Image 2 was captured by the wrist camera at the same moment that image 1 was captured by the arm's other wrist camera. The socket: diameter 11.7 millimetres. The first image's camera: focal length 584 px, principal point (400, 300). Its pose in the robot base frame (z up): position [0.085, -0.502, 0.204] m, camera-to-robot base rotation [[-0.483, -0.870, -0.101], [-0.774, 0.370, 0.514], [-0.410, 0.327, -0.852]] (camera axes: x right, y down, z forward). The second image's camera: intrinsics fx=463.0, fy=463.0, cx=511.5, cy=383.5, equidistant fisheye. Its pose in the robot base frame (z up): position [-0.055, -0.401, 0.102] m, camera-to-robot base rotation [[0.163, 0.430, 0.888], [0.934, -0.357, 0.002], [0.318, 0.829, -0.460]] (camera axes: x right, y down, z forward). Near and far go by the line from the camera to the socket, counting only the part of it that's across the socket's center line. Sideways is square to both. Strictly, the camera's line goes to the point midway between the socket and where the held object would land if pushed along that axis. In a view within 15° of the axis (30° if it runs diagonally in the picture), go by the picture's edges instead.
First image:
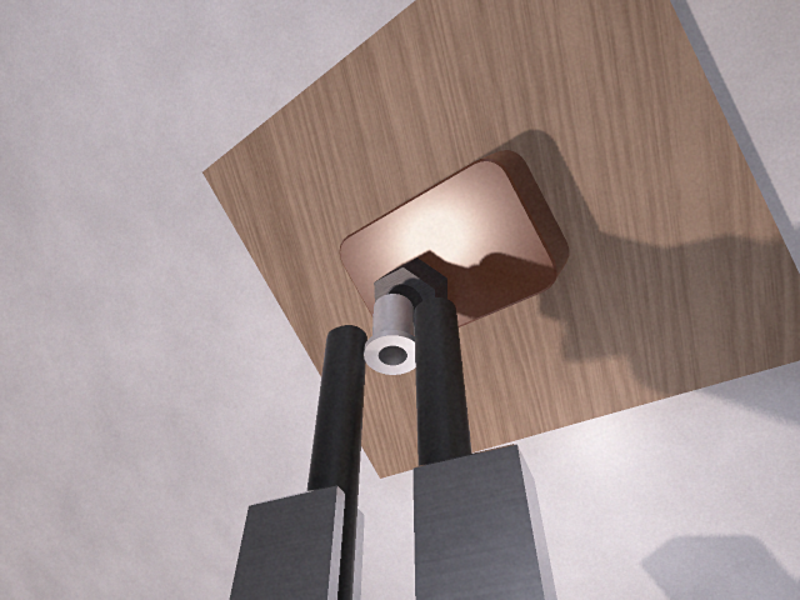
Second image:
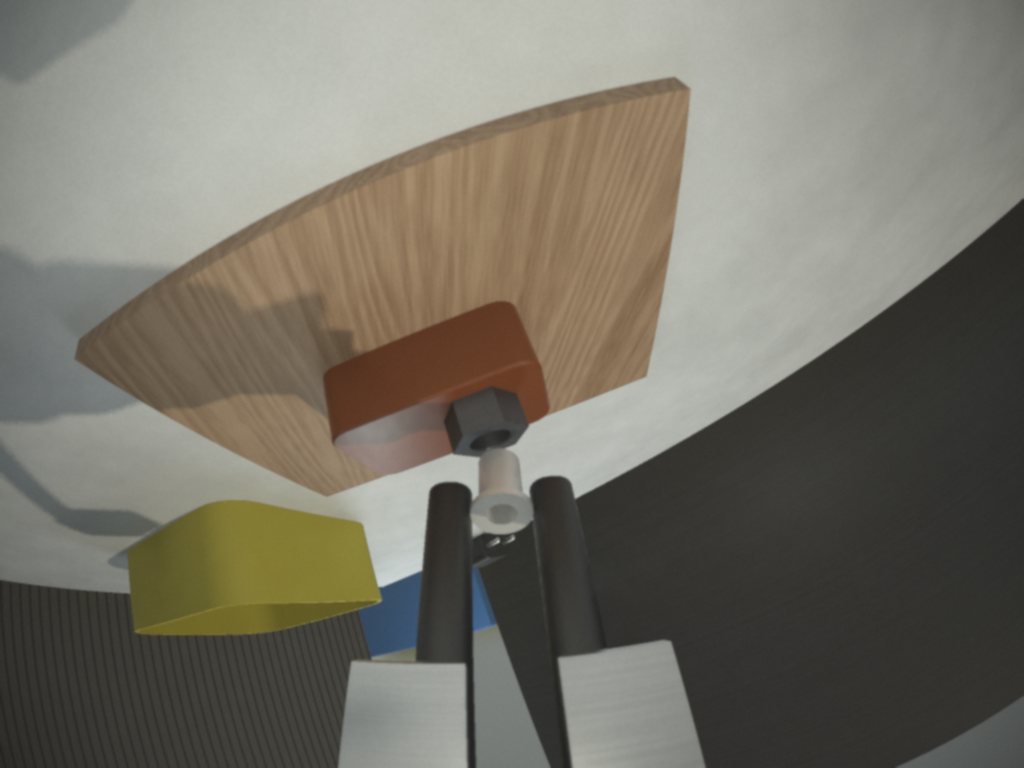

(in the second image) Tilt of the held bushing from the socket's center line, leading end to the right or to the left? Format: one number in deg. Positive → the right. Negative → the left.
10
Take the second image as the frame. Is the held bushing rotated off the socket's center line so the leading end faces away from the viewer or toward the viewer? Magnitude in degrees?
30° away
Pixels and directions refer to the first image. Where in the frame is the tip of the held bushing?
(393, 308)
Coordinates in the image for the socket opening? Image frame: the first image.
(404, 303)
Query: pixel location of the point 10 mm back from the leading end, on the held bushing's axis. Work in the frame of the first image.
(393, 333)
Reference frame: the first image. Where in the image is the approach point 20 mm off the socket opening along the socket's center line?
(374, 328)
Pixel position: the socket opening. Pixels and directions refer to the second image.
(491, 440)
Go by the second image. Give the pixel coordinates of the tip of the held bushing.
(498, 464)
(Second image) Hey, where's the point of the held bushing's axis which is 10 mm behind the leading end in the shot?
(500, 490)
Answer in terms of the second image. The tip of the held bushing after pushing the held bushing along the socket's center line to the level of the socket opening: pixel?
(491, 441)
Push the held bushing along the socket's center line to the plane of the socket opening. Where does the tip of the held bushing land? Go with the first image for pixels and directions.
(403, 300)
